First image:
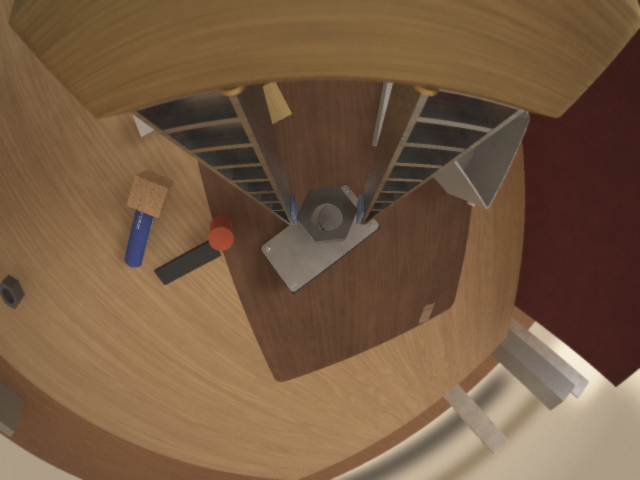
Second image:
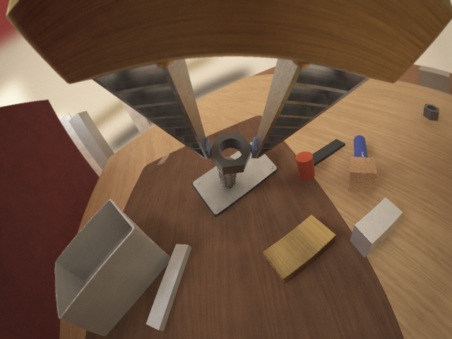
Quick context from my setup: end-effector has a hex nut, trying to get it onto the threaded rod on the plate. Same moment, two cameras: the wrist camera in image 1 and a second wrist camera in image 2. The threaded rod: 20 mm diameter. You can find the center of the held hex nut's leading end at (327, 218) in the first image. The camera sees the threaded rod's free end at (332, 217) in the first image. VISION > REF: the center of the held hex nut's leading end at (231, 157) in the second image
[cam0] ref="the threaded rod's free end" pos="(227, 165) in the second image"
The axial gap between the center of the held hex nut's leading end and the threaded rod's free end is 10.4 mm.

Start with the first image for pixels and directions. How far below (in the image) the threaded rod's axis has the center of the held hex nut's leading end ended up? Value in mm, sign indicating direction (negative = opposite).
3
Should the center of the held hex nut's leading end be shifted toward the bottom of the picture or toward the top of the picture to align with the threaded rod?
Up
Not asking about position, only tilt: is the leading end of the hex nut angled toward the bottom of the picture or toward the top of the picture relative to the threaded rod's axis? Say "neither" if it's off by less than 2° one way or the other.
neither
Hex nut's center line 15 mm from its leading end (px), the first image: (327, 213)
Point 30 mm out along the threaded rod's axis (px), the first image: (333, 206)
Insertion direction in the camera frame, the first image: [0.02, 0.11, 0.99]
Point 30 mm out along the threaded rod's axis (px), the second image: (226, 150)
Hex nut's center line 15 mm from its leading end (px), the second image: (231, 149)
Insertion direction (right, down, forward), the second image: [0.02, 0.38, 0.92]
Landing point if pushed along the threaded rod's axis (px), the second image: (231, 162)
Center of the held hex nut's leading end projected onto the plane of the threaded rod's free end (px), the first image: (327, 221)
